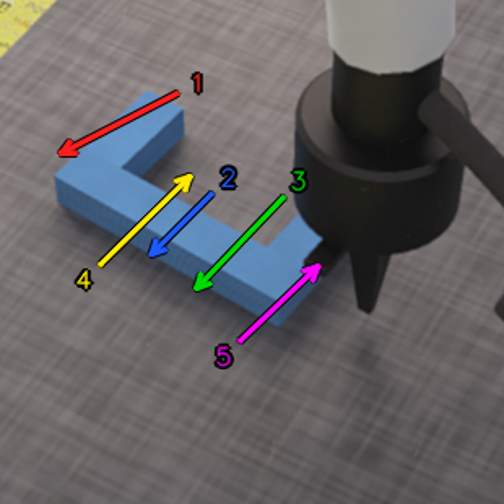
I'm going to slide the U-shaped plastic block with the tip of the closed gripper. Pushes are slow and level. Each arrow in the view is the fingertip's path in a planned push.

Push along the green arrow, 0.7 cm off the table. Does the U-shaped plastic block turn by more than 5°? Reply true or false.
true
